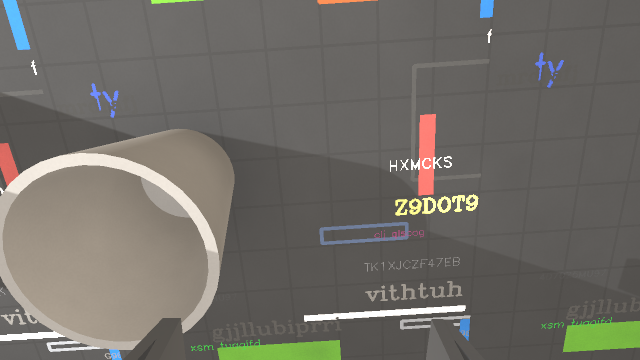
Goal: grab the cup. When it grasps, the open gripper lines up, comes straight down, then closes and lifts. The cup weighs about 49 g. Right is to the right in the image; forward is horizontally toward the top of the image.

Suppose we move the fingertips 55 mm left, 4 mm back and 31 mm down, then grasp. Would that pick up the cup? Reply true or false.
false

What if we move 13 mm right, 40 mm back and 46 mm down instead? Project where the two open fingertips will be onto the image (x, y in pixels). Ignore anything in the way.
(266, 342) and (420, 343)

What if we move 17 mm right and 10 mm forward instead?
(252, 308) and (503, 310)
